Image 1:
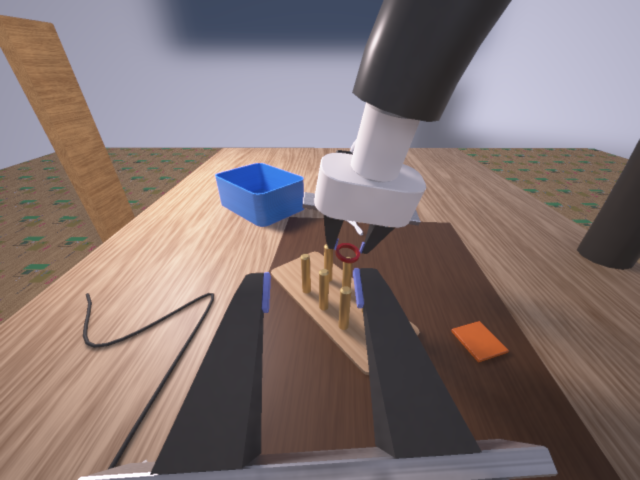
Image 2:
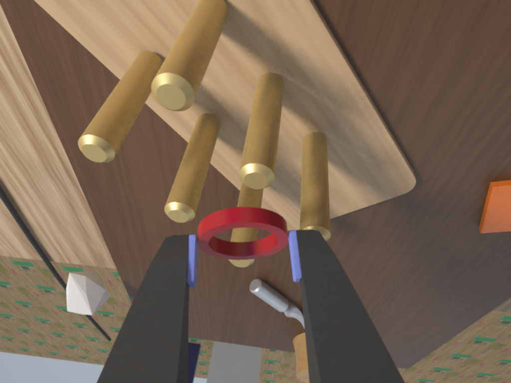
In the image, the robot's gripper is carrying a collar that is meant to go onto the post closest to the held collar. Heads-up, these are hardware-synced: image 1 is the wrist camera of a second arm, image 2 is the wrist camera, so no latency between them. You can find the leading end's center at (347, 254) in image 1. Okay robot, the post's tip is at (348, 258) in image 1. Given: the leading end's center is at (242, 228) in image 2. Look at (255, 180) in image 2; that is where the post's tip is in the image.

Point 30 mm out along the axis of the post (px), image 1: (349, 238)
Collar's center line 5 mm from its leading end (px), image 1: (348, 251)
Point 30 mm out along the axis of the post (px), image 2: (243, 259)
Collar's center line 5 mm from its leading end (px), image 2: (243, 242)
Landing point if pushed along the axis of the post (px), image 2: (247, 197)
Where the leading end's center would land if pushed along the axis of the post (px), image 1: (346, 263)
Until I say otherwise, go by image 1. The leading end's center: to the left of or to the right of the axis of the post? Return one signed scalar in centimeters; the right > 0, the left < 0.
-0.17
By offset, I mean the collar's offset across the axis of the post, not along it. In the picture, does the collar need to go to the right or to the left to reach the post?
It needs to go to the right.
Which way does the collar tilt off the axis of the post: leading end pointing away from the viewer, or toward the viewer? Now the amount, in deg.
Away, 8.8°
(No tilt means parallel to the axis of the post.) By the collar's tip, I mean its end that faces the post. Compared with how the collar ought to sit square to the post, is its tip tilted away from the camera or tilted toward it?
Away from the camera
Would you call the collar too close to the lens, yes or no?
Yes
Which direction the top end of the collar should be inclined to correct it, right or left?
It should be inclined to the left.
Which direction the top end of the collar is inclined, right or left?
It is inclined to the right.
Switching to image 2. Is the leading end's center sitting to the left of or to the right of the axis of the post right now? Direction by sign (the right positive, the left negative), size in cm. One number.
-0.18
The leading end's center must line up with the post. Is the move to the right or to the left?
Right
